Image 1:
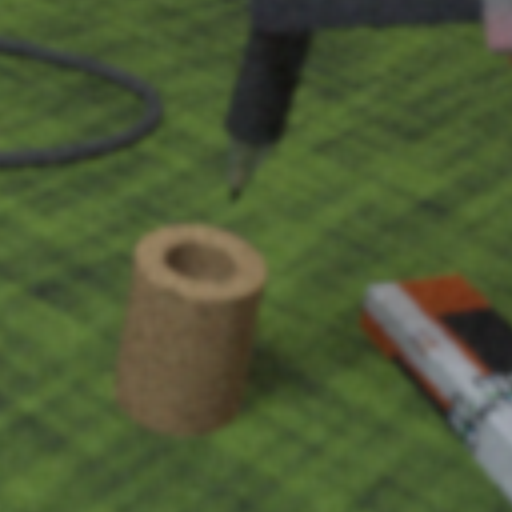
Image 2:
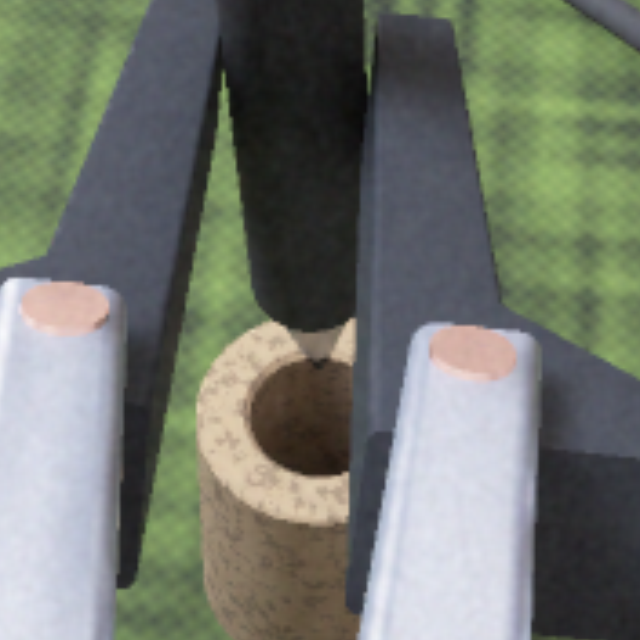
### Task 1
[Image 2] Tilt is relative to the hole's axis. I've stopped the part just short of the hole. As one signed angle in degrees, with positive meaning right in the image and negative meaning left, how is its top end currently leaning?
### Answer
-3°
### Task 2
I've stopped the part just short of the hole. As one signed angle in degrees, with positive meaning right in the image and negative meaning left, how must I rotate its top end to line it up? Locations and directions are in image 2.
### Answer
3°
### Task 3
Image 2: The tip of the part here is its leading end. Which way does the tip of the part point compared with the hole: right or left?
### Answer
Right
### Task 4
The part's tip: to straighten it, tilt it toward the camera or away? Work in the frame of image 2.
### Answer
Toward, by 7°.
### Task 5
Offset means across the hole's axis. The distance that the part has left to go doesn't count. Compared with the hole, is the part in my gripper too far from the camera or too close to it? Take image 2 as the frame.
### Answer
It's too close to the camera.
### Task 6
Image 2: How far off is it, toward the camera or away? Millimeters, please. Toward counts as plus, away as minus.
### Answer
+4.1 mm
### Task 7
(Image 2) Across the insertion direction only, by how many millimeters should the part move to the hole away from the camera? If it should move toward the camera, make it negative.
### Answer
+4.1 mm
